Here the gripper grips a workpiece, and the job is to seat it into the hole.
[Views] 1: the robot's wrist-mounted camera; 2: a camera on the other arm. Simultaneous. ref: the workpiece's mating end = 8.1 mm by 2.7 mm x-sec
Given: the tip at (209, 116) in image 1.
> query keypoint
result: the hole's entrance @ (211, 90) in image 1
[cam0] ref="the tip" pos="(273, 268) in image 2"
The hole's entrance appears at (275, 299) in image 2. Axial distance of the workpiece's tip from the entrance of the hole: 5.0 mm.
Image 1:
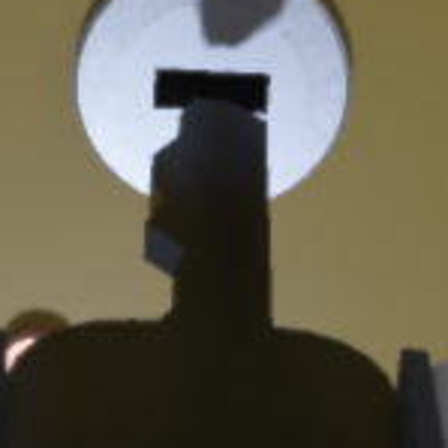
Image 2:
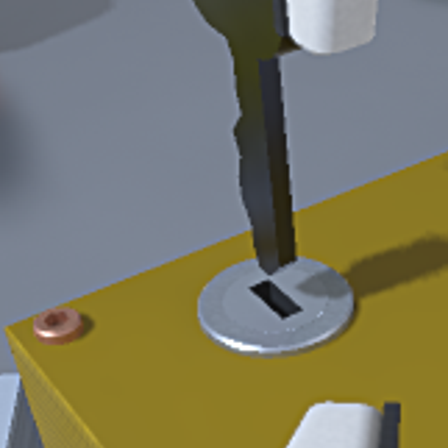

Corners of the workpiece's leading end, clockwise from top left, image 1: (194, 98), (227, 100), (225, 134), (192, 132)
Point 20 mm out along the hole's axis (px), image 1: (207, 217)
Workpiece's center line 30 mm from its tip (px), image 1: (202, 336)
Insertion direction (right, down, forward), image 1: [0.02, -0.54, 0.84]
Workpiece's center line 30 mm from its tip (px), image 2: (249, 51)
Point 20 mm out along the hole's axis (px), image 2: (261, 168)
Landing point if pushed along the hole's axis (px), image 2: (276, 298)
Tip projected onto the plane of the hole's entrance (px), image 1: (210, 88)
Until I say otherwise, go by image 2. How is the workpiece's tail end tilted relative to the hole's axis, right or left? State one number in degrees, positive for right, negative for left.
0
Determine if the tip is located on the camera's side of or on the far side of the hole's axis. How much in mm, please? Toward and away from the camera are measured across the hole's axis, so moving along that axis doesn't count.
Far side, 0.1 mm
